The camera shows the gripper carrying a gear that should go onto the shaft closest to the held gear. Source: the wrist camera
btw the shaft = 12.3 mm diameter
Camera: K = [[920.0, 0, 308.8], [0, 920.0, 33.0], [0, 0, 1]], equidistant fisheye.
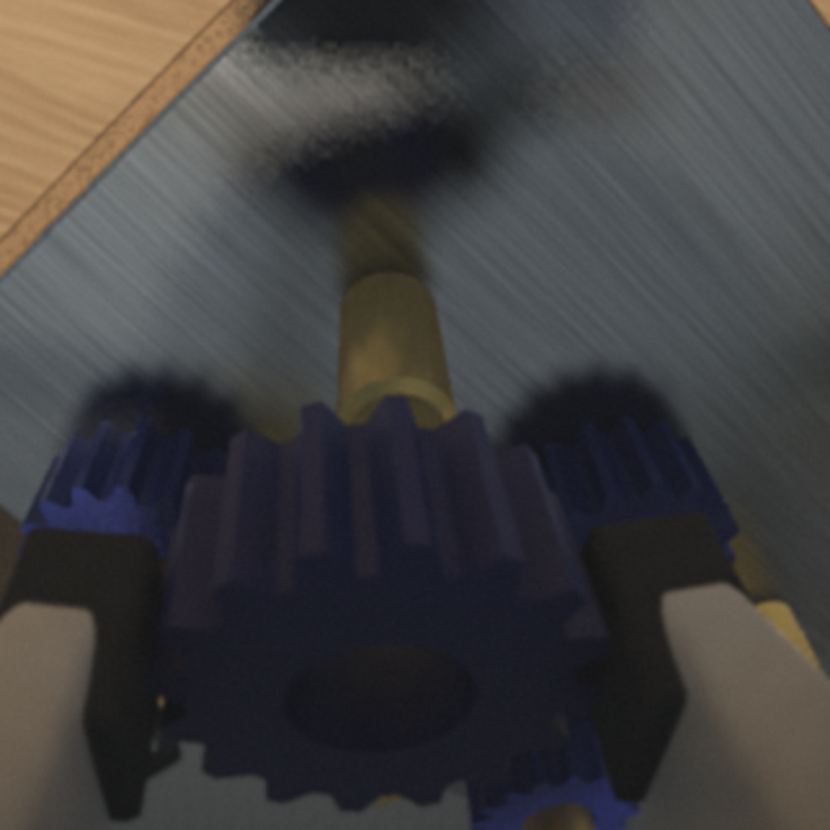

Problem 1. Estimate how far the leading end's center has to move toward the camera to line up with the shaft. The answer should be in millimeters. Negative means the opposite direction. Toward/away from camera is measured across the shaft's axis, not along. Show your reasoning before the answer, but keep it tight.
Leading end at (368, 550), shaft at (397, 433)
Gap along the axis ≈ 22.0 mm
Pushed straight on, it lands at (365, 402)
Its miss has a component of 33.1 px toward the camera
Scale that way ≈ 8.08 px/mm
Offset = 33.1 / 8.08 = 4.1 mm
=> -4.1
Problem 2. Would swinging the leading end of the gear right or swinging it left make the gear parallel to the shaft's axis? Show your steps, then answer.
Leading end at (368, 550)
10 mm back along its center line: (375, 642)
If it were straight, that would be at (369, 641)
The difference has a component of 5.7 px right
At about 14.45 px/mm, that's 5.7 / 14.45 = 0.4 mm
Its tail end leans asin(0.4 / 10) = 2° that way, so its leading end points left
=> Right
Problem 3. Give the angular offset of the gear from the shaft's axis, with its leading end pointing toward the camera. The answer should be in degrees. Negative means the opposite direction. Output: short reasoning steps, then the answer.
Leading end at (368, 550)
10 mm back along its center line: (375, 642)
If it were straight, that would be at (369, 641)
The difference has a component of 1.5 px away from the camera
At about 8.94 px/mm, that's 1.5 / 8.94 = 0.2 mm
Its tail end leans asin(0.2 / 10) = 1° that way, so its leading end points toward the camera
=> 1
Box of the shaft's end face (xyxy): [348, 393, 446, 471]
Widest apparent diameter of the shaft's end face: 99 px
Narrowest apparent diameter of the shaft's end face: 78 px
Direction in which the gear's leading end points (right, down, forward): [0.00, -0.19, 0.98]
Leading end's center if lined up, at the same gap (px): (408, 583)
